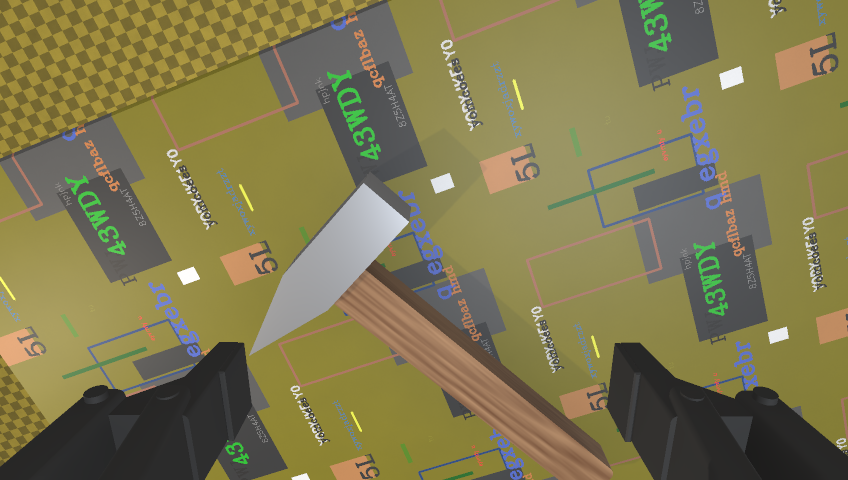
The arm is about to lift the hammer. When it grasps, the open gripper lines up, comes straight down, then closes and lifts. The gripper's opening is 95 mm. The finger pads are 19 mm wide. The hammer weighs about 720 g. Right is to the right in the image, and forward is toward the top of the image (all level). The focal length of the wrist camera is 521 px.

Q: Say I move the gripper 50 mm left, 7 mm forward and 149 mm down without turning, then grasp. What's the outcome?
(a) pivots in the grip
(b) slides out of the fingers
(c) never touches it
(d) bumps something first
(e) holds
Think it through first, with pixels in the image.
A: Open fingertips: (245, 206) and (423, 206)
Their height above the table: 14 mm
Way in: clear.
The fingers overlap it by 16 mm from their tips.
Width at the pads: 40 mm
Once gripped, the pads press on it about 15° from head-on.
Weight: about 720 g
Center of mass: (349, 271), 39 mm horizontally from the middle of where it's gripped
That's more twist than the pads can resist.
Answer: a

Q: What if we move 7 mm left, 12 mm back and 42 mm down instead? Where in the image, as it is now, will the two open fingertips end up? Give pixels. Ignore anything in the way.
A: (272, 336) and (546, 337)

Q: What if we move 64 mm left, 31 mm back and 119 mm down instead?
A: (206, 295) and (395, 295)

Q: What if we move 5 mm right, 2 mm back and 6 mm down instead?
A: (273, 369) and (619, 370)

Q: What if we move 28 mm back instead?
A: (259, 461) and (598, 462)

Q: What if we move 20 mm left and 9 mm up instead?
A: (157, 394) and (541, 395)

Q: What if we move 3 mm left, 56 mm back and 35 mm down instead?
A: (288, 455) and (551, 456)

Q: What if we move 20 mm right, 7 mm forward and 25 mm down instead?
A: (337, 310) and (651, 310)
